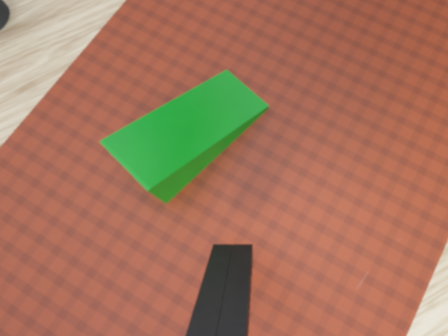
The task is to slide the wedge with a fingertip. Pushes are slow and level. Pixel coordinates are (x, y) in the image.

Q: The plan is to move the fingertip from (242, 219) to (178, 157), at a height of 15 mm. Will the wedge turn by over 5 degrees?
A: Yes
